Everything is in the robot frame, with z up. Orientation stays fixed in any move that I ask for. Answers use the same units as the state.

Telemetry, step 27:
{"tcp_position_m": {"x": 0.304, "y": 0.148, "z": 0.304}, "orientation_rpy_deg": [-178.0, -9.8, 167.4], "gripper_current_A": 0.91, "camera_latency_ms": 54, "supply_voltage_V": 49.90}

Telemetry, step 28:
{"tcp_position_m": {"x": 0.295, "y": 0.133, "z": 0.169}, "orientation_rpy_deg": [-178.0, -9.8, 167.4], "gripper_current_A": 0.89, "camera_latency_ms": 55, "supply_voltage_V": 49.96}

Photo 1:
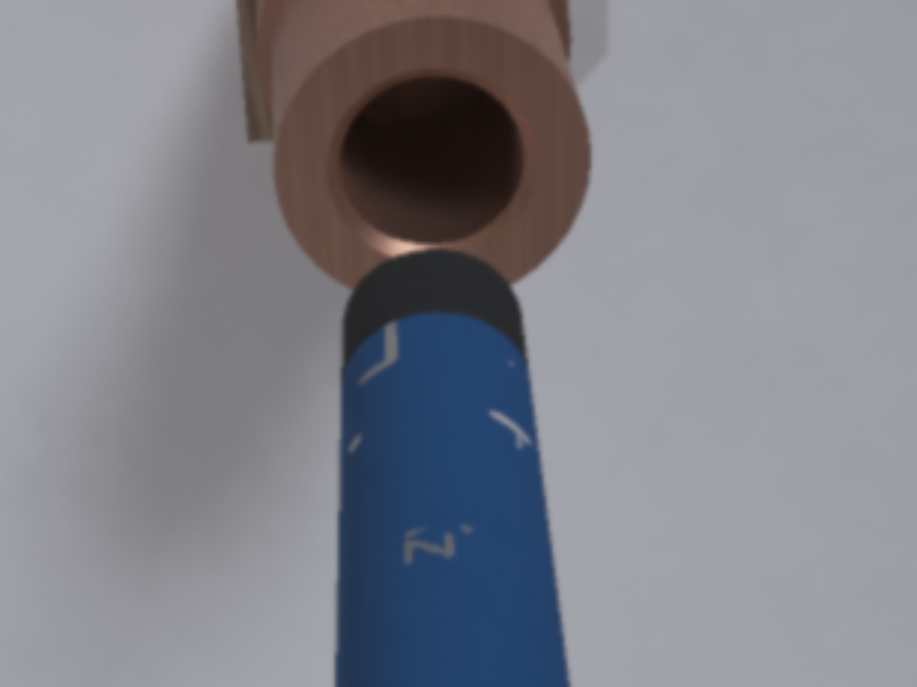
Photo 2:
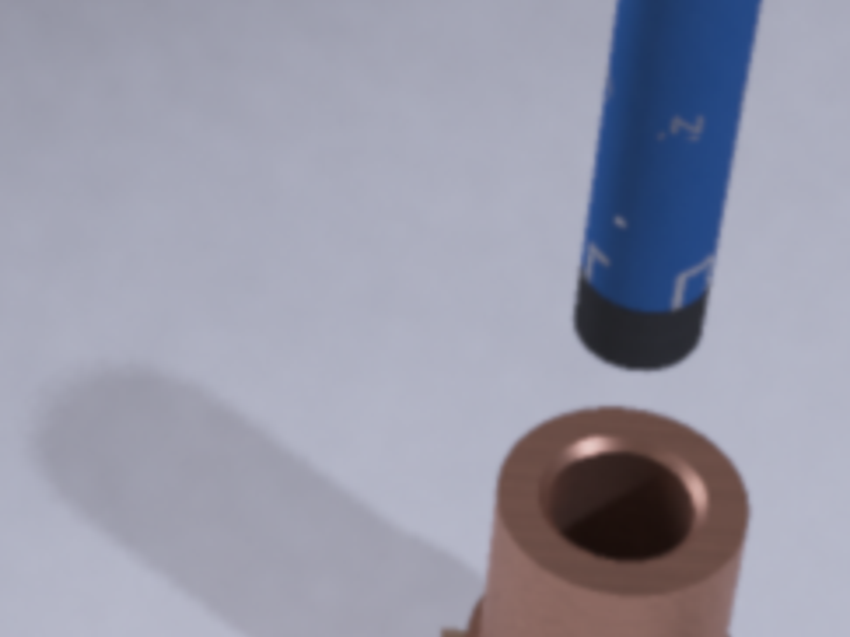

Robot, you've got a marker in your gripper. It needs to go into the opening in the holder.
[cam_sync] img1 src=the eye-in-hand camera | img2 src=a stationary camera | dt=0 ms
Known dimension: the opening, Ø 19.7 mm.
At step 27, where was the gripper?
{"x": 0.304, "y": 0.148, "z": 0.304}

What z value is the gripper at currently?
0.169

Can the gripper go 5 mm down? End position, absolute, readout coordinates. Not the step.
{"x": 0.295, "y": 0.133, "z": 0.164}
